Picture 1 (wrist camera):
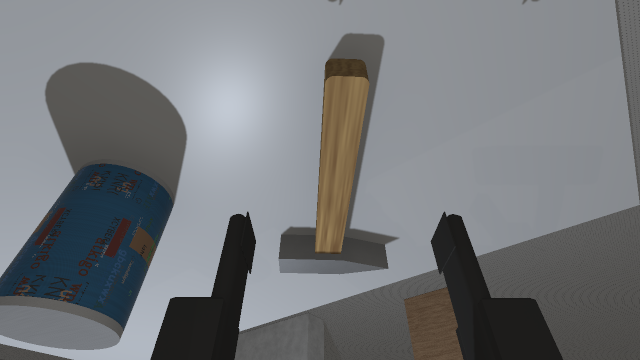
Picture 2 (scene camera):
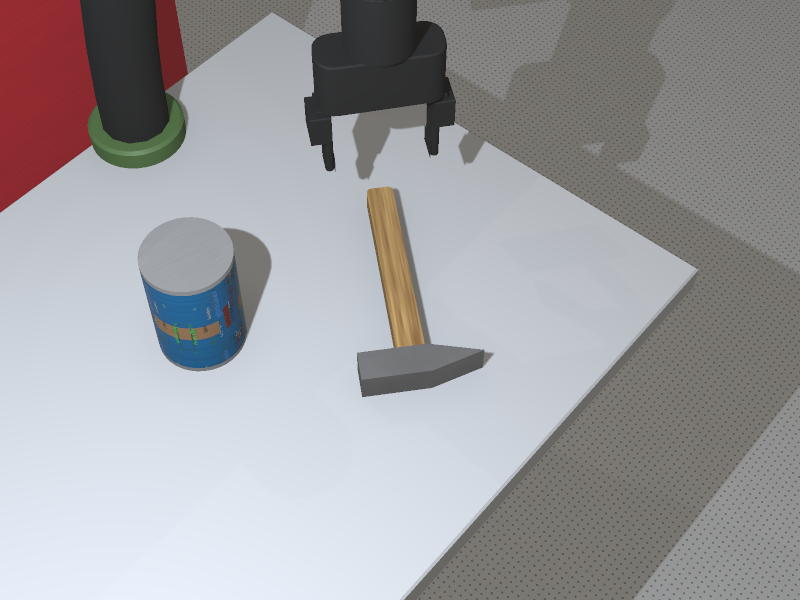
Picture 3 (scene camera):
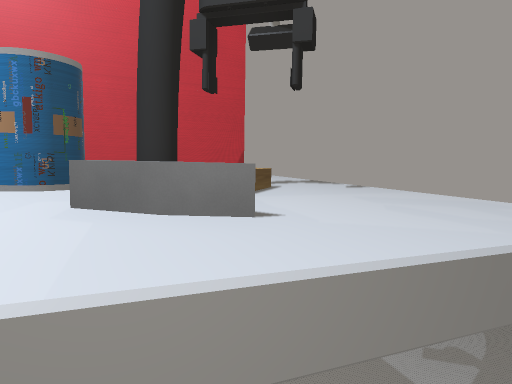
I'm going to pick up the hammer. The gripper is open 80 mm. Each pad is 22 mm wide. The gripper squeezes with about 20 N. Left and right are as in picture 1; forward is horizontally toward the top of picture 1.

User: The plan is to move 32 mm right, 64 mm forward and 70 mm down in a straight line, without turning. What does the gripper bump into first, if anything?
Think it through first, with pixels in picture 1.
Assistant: Path of the gripper's tip: [344, 227] to [416, 12]
Height above the table: 95 mm to 25 mm
Nothing is in the way.
Answer: Nothing
